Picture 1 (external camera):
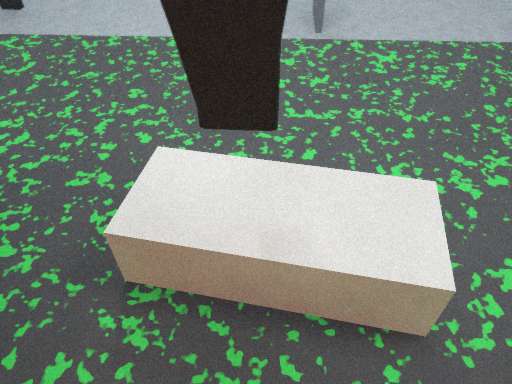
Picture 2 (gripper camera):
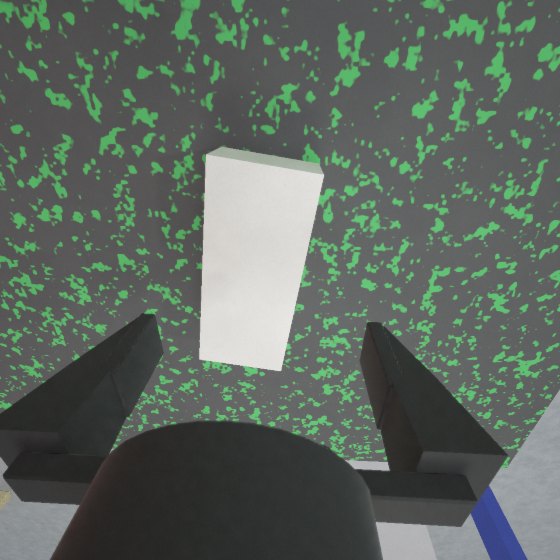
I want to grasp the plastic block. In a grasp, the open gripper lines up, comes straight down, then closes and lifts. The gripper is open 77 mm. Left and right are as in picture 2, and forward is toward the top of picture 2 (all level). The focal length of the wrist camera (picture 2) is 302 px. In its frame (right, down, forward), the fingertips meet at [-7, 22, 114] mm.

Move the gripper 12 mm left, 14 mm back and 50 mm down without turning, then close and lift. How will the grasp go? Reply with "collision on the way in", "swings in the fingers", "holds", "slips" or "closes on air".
closes on air
